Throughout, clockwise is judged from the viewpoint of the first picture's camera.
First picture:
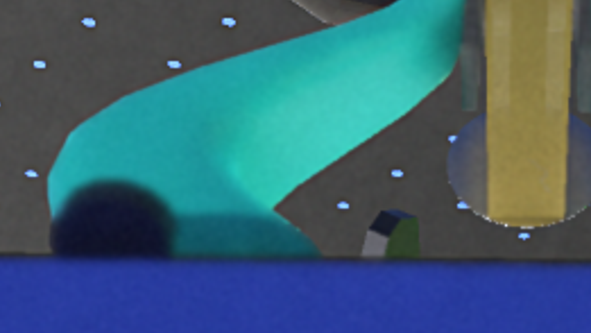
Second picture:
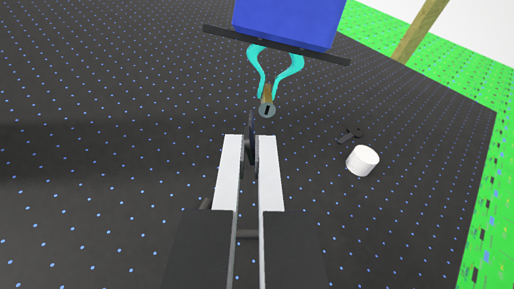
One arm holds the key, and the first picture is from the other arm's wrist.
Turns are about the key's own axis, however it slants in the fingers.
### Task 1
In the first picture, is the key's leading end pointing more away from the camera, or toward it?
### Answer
toward
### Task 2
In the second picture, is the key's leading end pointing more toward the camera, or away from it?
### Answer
away
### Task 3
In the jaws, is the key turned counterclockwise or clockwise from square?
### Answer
clockwise
